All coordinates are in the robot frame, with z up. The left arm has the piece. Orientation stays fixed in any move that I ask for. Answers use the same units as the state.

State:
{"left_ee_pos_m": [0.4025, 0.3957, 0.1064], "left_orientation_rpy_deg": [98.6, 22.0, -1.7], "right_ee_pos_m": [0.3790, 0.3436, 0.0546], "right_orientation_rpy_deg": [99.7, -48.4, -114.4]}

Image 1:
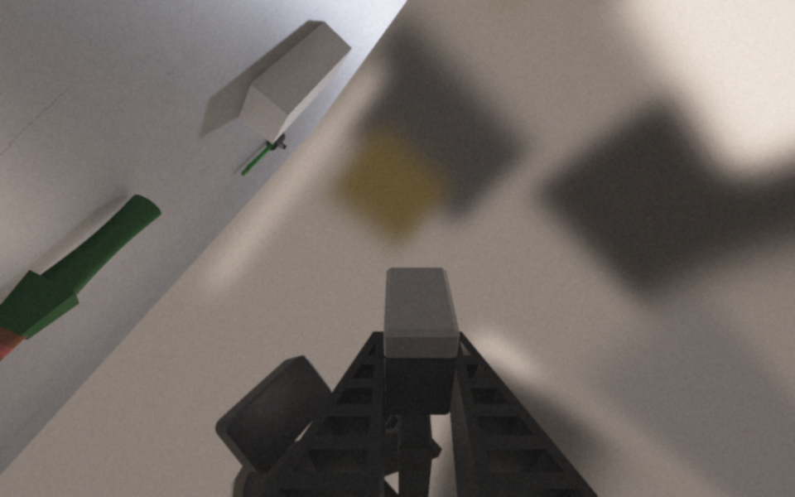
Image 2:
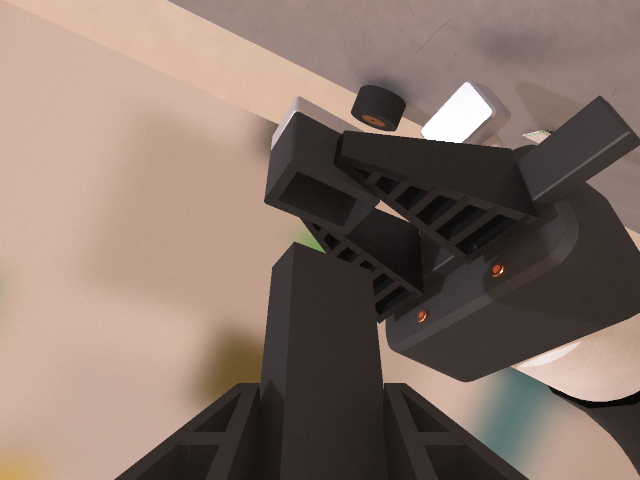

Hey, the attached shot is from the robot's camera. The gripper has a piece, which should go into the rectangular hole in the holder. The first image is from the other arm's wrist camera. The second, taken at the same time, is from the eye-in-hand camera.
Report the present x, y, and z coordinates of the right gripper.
[0.3790, 0.3436, 0.0546]
